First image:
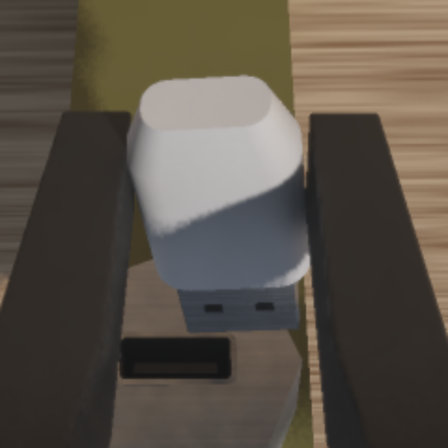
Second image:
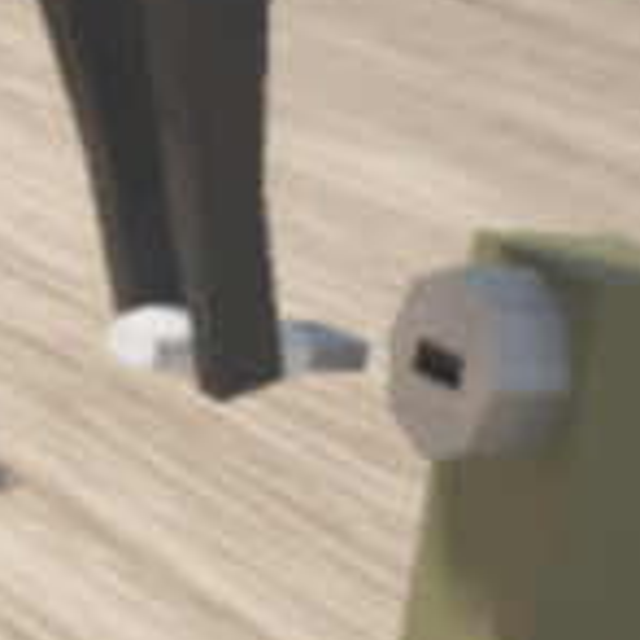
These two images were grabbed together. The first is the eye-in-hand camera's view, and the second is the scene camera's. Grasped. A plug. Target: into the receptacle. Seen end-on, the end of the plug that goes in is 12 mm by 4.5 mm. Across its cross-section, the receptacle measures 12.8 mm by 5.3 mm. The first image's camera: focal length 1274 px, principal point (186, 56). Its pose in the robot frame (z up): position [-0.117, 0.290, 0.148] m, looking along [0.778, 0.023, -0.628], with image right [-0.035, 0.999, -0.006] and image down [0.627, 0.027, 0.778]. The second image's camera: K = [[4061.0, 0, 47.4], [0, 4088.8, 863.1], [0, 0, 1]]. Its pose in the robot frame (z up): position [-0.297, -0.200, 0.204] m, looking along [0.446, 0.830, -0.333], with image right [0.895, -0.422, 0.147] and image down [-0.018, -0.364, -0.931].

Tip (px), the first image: (243, 312)
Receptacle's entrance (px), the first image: (175, 357)
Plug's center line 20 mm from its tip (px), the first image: (226, 217)
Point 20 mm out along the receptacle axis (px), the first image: (170, 271)
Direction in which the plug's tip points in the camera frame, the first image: [0.12, 0.61, 0.78]
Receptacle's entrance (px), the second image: (438, 365)
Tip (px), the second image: (344, 346)
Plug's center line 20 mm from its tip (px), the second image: (236, 345)
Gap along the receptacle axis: 11.6 mm
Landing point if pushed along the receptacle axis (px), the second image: (411, 348)
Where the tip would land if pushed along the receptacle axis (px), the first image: (241, 360)

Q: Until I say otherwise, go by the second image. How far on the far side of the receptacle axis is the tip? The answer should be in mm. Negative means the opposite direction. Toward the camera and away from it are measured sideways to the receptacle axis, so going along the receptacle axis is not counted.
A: 7.3

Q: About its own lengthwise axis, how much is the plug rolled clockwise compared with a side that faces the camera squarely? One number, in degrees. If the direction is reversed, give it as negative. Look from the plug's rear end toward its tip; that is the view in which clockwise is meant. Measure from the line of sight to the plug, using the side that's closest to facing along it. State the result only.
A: 15

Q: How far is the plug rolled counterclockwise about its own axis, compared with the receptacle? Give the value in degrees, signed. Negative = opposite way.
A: -1

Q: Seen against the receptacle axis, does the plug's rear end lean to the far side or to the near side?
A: Near side

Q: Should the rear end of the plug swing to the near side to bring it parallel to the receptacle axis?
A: No

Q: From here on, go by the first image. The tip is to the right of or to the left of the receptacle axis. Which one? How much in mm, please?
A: 7.6 mm right

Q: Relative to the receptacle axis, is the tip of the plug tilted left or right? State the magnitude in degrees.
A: 6 deg right

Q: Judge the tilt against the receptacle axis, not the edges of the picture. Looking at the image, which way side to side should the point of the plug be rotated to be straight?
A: Left
